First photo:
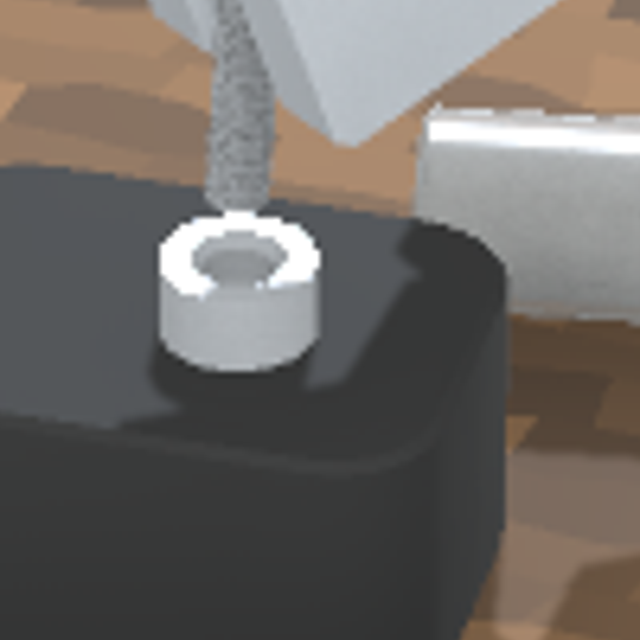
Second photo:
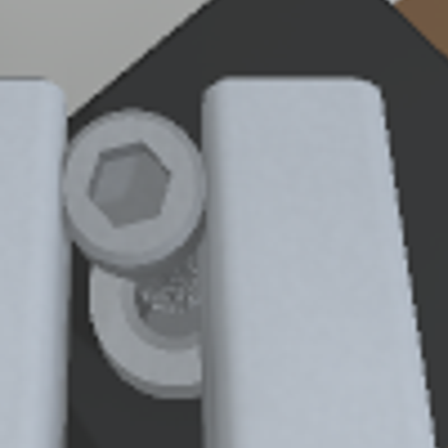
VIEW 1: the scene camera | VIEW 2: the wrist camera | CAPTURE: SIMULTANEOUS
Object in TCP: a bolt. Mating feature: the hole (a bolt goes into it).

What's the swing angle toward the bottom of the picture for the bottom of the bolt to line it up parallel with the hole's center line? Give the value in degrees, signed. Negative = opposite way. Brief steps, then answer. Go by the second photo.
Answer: Bottom at (172, 276)
30 mm back along its center line: (135, 196)
If it were straight, that would be at (163, 175)
The difference has a component of 20.6 px toward the bottom of the picture
At about 16.06 px/mm, that's 20.6 / 16.06 = 1.3 mm
Its tail end leans asin(1.3 / 30) = 2° that way, so its bottom points toward the top of the picture
So: +2
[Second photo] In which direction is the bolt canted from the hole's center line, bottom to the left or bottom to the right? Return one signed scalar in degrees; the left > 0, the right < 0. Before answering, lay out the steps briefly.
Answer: Bottom at (172, 276)
30 mm back along its center line: (135, 196)
If it were straight, that would be at (163, 175)
The difference has a component of 28.0 px to the left
At about 15.85 px/mm, that's 28.0 / 15.85 = 1.8 mm
Its tail end leans asin(1.8 / 30) = 3° that way, so its bottom points to the right
So: -3
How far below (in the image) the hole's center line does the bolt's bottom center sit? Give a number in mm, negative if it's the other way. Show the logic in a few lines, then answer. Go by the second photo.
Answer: Bottom at (172, 276), hole at (174, 292)
Gap along the axis ≈ 6.6 mm
Pushed straight in, it lands at (174, 292)
Its miss has a component of 0.0 px toward the top of the picture
Scale that way ≈ 12.46 px/mm
Offset = 0.0 / 12.46 = 0.0 mm
So: 0.0
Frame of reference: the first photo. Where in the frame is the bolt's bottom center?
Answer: (237, 196)
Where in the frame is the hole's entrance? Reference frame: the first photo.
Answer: (237, 257)
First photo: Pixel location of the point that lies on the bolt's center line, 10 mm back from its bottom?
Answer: (243, 104)
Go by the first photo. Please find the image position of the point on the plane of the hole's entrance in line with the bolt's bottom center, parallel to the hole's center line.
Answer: (237, 257)
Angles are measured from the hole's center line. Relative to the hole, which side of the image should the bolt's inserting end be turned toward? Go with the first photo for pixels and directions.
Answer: Right
